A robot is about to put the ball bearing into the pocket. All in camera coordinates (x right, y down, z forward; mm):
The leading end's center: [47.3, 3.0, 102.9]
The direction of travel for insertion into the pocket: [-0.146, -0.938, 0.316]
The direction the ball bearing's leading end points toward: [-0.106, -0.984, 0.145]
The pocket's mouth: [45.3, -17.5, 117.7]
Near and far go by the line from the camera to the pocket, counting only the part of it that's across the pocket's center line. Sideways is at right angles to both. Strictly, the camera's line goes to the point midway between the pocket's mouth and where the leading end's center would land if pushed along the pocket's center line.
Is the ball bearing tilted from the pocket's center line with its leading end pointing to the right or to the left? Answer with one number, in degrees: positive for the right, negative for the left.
+7
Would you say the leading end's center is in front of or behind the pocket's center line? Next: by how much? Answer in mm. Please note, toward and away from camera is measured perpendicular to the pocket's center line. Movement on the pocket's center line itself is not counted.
in front, 7.4 mm
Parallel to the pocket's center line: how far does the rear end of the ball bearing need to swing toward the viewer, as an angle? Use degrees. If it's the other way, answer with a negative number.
+8
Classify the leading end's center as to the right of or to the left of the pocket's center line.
right
